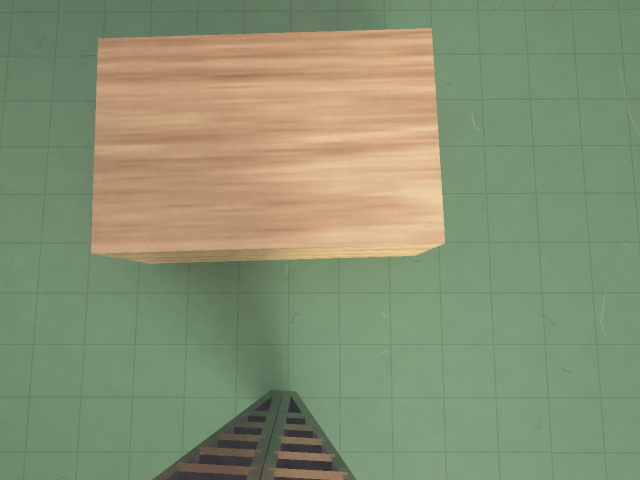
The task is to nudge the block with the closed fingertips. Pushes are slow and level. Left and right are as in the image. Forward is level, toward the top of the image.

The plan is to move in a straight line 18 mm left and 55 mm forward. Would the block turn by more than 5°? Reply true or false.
true

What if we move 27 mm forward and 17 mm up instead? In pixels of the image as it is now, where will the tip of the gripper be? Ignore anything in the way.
(277, 319)

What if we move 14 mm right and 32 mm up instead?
(332, 448)
